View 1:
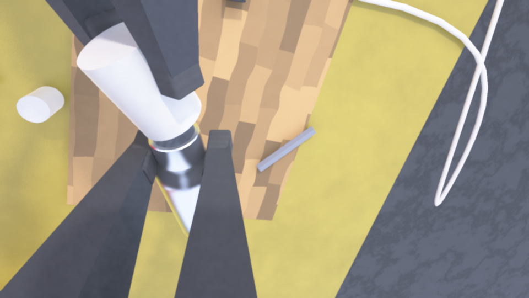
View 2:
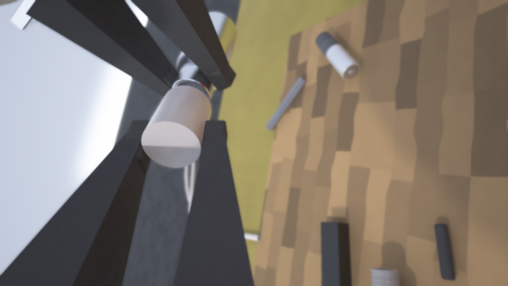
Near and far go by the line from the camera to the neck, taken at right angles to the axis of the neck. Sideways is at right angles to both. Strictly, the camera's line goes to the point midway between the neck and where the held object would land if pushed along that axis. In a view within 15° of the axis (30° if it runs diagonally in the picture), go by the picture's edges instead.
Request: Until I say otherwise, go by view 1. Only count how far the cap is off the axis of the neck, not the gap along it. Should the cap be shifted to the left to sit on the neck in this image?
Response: Yes
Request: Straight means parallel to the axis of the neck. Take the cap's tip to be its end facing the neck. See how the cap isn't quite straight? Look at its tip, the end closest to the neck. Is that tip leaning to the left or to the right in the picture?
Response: Right
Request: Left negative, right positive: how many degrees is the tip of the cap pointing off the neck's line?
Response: 15°
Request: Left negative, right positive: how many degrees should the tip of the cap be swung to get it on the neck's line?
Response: -15°
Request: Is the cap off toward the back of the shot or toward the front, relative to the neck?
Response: Toward the back
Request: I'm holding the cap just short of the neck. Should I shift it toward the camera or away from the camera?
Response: I should shift it toward the camera.
